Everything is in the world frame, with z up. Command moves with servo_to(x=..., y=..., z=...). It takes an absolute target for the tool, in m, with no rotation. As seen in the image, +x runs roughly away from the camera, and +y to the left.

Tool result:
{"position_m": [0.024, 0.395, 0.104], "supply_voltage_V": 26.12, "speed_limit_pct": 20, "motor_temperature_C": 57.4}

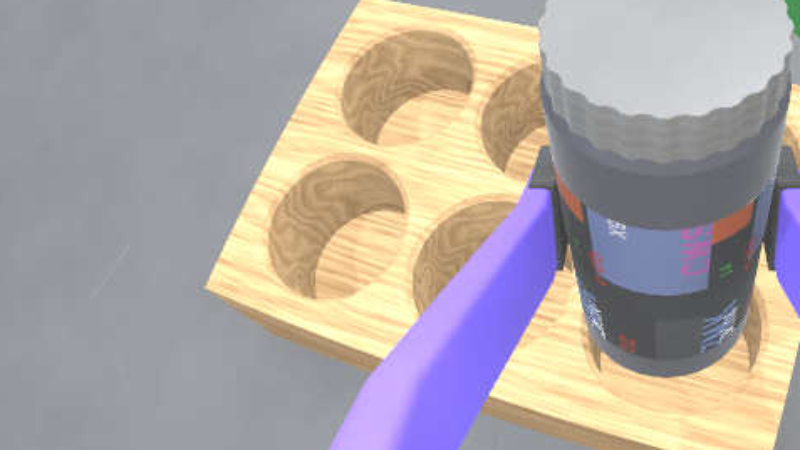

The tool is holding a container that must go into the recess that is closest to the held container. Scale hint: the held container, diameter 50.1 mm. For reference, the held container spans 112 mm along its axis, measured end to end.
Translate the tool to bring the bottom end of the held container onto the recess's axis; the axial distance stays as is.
servo_to(x=0.018, y=0.392, z=0.104)
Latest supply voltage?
26.12 V
